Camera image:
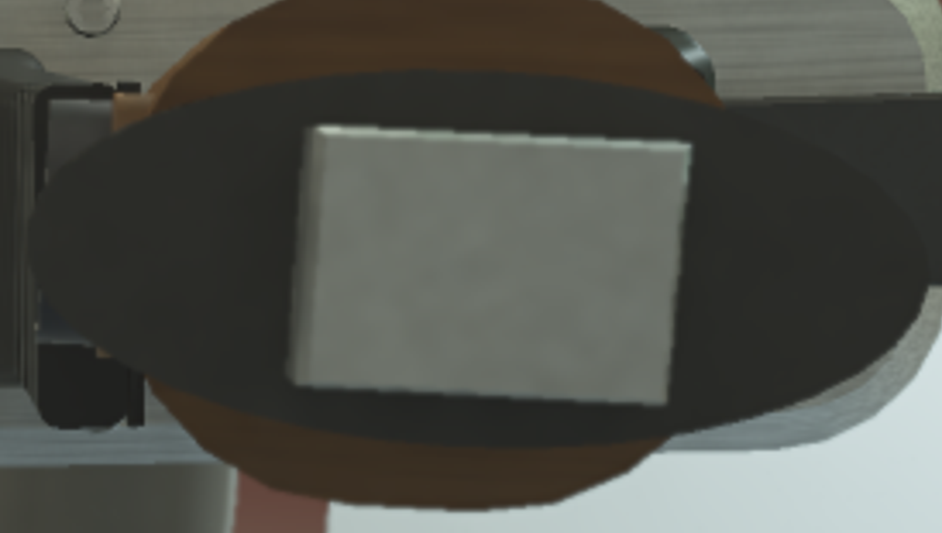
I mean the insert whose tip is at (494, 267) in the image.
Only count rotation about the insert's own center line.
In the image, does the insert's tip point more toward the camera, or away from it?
Toward
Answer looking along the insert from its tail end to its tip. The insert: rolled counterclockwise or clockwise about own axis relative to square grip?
Counterclockwise
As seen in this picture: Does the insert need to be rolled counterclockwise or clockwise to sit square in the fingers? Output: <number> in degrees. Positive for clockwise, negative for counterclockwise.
-4
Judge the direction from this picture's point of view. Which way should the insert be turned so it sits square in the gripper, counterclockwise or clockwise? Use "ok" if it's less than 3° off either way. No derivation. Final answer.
Counterclockwise
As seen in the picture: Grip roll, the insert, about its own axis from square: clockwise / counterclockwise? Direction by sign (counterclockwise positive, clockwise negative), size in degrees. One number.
-4
